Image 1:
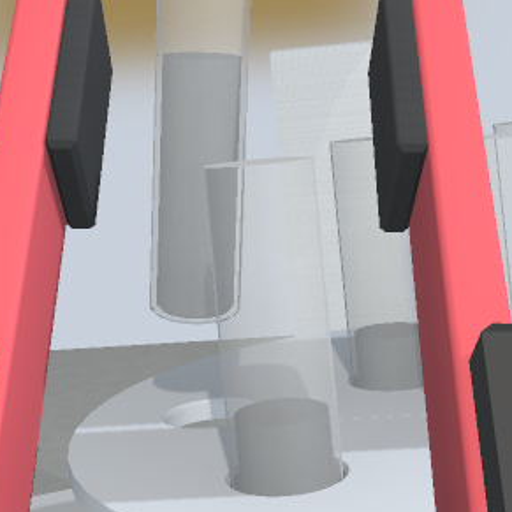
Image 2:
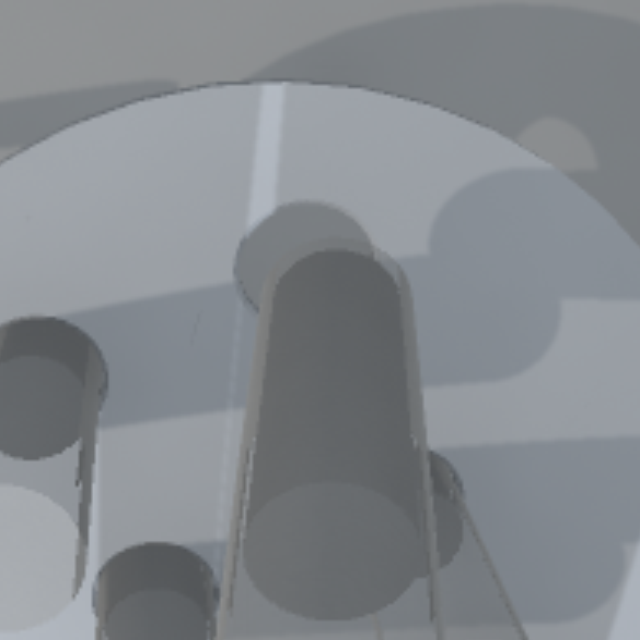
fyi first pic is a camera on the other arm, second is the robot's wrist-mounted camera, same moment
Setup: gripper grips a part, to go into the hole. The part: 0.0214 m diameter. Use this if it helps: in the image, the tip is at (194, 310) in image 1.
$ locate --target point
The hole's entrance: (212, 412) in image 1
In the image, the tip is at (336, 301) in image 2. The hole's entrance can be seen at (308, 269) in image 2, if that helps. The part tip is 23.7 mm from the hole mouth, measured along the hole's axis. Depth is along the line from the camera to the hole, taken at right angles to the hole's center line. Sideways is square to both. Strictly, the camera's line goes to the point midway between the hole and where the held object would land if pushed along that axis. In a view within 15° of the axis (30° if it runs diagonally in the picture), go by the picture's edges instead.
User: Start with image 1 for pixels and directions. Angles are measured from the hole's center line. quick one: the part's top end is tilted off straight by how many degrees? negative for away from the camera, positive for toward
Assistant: +9°
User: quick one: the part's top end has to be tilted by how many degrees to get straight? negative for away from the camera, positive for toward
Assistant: -9°
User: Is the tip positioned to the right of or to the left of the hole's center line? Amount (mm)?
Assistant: Left, 2.0 mm
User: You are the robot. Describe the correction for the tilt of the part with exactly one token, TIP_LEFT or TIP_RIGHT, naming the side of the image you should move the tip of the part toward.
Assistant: TIP_RIGHT
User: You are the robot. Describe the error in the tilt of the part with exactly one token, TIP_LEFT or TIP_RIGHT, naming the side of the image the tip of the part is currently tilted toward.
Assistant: TIP_LEFT
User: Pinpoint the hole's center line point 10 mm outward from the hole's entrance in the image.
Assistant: (208, 369)
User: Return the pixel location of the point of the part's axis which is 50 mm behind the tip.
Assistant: (200, 99)
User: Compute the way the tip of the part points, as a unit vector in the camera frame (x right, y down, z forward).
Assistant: [-0.03, 0.99, 0.10]
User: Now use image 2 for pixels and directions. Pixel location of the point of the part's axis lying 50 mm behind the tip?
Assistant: (333, 497)
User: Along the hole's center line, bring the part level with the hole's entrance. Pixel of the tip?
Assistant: (316, 257)
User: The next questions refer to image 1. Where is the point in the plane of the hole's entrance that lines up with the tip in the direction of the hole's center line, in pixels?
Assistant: (203, 411)
